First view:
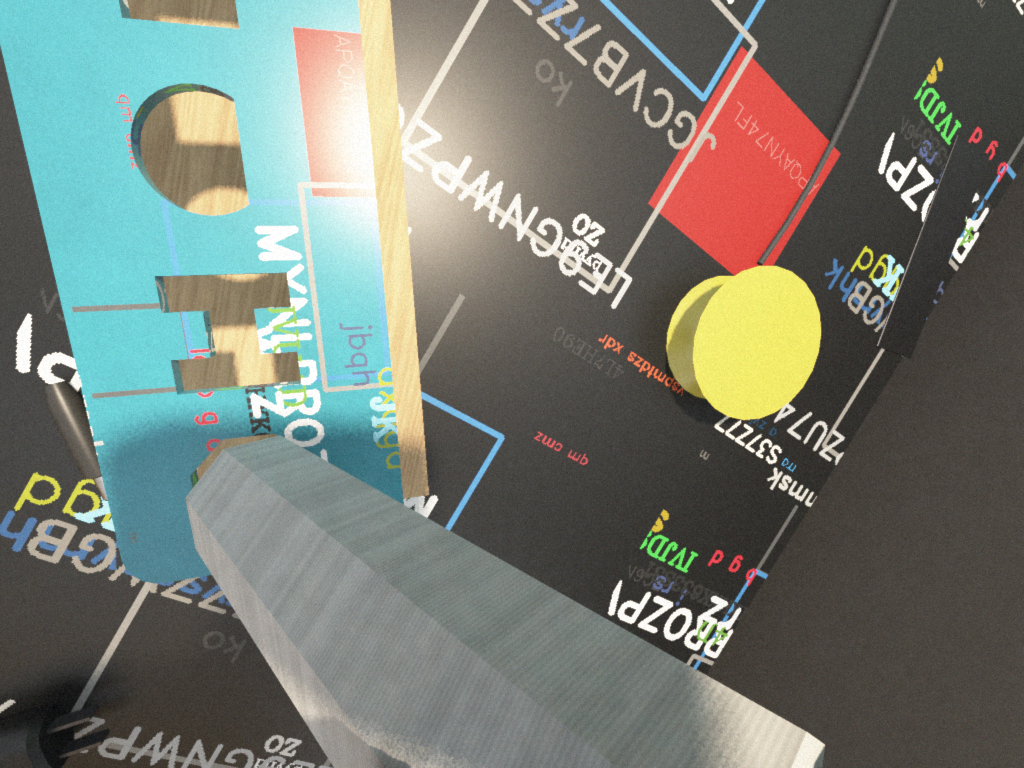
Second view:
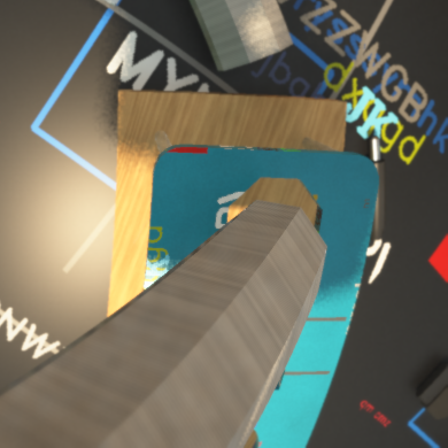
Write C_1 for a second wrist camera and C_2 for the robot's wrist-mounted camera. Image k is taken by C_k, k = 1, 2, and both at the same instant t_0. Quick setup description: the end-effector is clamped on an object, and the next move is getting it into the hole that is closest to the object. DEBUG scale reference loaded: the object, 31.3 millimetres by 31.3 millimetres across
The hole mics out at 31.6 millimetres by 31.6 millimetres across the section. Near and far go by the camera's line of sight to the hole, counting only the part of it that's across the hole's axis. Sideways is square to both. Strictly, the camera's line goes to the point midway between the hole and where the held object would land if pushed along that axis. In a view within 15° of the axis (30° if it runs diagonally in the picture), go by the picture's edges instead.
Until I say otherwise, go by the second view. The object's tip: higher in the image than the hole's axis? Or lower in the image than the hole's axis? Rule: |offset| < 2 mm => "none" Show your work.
Tip at (270, 258), hole at (274, 229)
Gap along the axis ≈ 16.1 mm
Pushed straight in, it lands at (258, 238)
Its miss has a component of 10.7 px down in the image
Scale that way ≈ 3.16 px/mm
Offset = 10.7 / 3.16 = 3.4 mm
Answer: lower
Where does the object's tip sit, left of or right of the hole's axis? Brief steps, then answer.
Tip at (270, 258), hole at (274, 229)
Gap along the axis ≈ 16.1 mm
Pushed straight in, it lands at (258, 238)
Its miss has a component of 14.4 px left
Scale that way ≈ 2.96 px/mm
Offset = 14.4 / 2.96 = 4.9 mm
Answer: left
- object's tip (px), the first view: (262, 500)
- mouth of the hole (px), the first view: (257, 489)
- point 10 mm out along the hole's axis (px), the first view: (248, 504)
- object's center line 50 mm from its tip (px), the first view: (355, 583)
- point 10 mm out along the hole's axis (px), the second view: (283, 240)
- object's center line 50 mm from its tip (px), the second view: (209, 339)
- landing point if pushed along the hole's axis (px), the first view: (275, 476)
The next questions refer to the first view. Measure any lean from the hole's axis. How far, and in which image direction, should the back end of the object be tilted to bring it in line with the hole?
24° to the left
